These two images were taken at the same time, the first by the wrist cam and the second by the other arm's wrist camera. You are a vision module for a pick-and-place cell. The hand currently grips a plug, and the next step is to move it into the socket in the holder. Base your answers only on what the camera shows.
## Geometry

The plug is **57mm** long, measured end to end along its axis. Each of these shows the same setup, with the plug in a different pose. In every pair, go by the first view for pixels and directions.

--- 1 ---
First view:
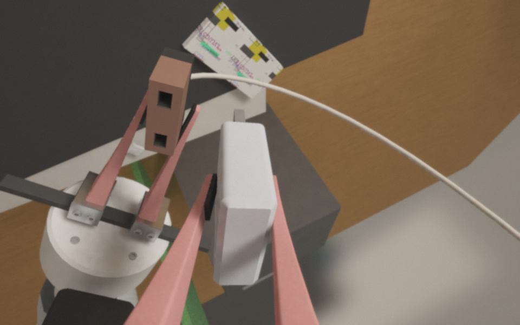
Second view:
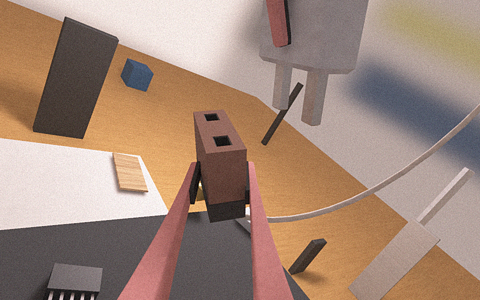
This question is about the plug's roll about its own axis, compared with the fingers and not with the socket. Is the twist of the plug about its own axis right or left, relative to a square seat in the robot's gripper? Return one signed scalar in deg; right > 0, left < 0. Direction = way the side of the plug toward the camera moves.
8

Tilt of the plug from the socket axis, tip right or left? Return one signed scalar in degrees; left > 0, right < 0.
4

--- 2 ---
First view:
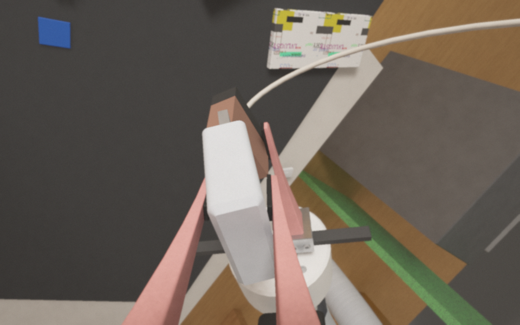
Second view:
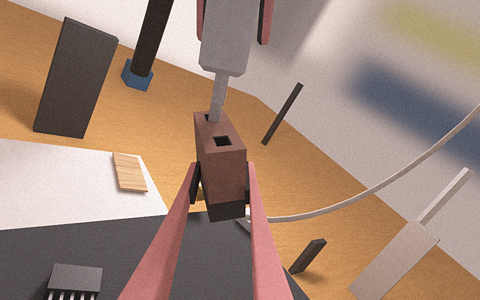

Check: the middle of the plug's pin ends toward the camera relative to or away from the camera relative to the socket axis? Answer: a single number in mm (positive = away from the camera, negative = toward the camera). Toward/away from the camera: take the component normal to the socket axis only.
-12.4

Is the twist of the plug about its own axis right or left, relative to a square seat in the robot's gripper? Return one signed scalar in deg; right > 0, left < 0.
-10

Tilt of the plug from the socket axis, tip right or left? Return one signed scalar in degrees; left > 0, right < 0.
10

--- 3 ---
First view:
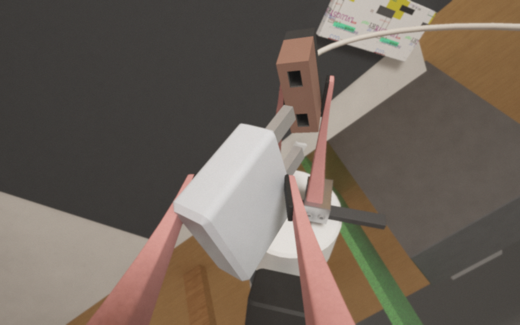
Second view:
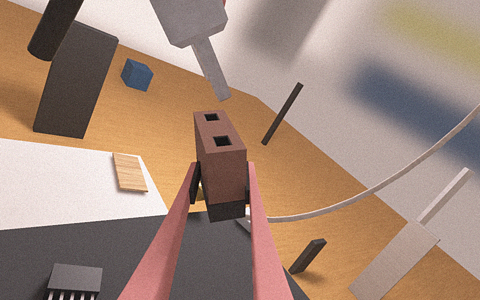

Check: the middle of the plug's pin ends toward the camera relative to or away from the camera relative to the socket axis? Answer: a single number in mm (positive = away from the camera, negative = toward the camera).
3.2

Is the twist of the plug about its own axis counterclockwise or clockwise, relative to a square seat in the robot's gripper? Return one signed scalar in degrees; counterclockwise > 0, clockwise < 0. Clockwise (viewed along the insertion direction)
17

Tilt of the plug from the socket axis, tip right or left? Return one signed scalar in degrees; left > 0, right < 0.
-20

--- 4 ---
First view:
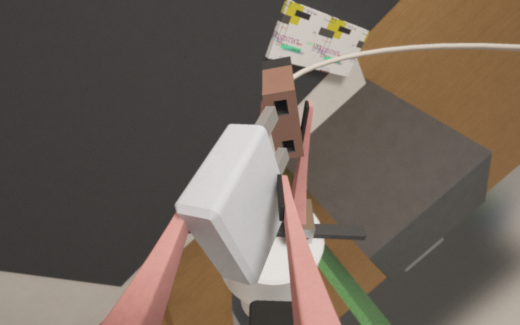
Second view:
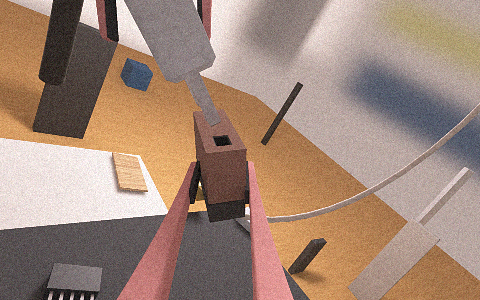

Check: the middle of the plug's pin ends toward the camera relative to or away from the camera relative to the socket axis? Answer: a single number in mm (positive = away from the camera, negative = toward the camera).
-2.3

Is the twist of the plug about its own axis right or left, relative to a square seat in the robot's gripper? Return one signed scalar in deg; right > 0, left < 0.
-16

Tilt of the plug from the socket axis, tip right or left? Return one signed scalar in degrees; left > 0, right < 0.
-21

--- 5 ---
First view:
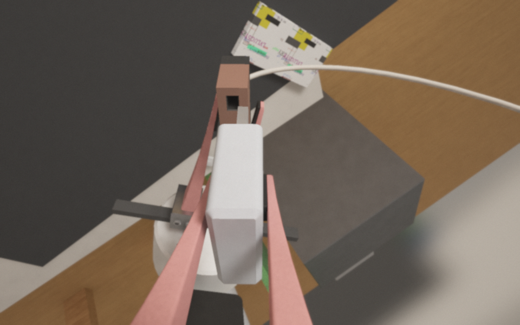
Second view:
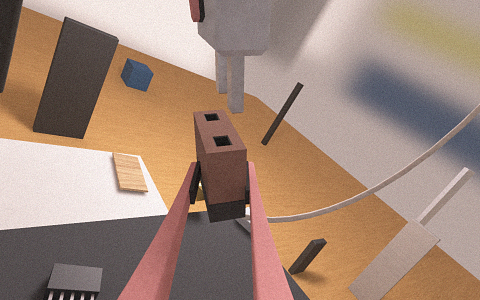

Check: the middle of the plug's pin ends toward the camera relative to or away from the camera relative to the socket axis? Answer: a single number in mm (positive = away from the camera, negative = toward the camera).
-2.7

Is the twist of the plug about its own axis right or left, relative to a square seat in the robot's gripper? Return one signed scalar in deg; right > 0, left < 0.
0

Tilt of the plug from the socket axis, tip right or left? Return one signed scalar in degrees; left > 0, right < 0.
0

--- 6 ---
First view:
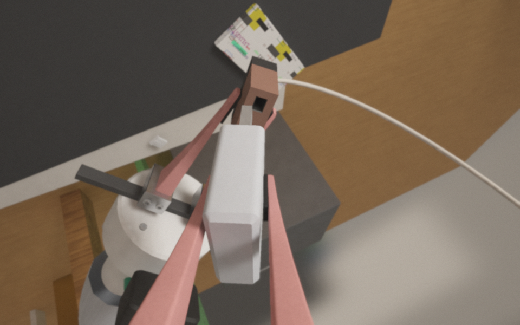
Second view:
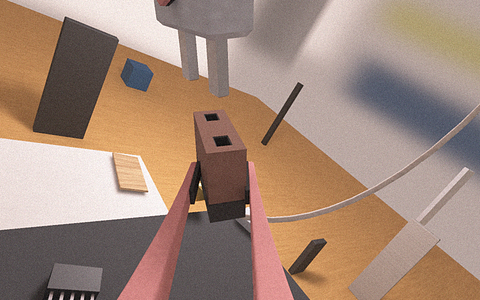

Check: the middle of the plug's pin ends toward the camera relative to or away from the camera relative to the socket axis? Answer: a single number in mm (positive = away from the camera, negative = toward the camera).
-6.4

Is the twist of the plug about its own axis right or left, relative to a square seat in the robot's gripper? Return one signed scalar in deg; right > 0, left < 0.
0

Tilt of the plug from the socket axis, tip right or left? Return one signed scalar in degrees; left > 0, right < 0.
-2
